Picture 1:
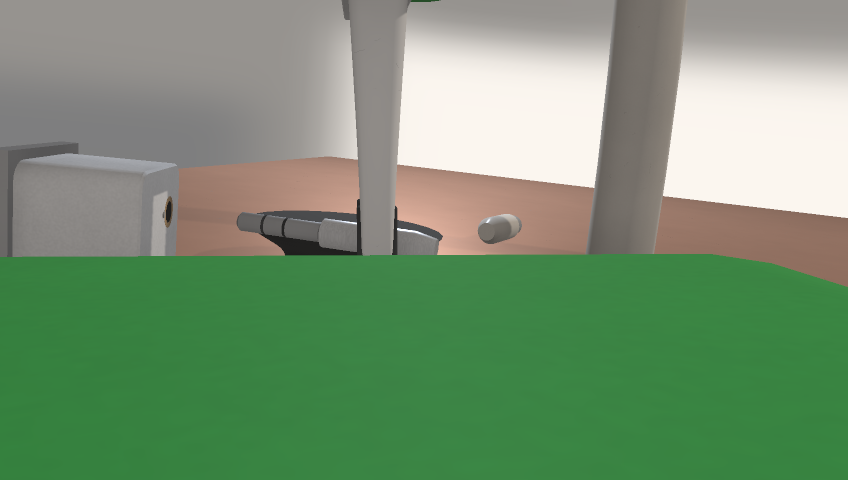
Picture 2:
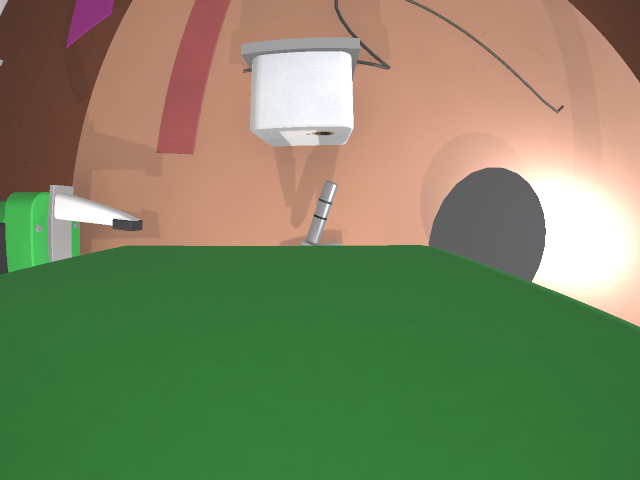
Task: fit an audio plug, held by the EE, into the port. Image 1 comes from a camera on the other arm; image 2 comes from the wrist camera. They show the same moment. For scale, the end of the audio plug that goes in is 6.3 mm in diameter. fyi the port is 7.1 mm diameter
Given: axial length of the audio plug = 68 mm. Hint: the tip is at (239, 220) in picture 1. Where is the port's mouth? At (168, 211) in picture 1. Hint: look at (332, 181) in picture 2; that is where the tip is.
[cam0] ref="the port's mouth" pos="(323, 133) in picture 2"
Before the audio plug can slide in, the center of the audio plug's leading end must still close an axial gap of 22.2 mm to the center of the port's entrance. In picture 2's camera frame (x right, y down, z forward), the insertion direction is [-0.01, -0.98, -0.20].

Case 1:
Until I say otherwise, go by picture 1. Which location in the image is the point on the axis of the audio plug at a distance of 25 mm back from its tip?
(309, 230)

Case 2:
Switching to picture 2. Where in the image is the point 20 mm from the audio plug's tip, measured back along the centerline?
(318, 223)

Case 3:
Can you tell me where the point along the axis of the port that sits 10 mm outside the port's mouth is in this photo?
(323, 155)

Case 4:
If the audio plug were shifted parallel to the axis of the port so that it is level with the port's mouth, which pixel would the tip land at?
(331, 134)

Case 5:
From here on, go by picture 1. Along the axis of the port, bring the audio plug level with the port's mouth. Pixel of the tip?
(171, 214)

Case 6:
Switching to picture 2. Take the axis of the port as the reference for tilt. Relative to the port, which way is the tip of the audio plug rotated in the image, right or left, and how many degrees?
Right, 19 degrees

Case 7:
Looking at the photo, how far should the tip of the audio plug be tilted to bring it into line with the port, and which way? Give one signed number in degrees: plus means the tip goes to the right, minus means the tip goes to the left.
-19°

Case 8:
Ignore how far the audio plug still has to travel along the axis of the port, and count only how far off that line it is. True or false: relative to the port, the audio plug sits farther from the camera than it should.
True

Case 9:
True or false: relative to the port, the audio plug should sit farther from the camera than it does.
False
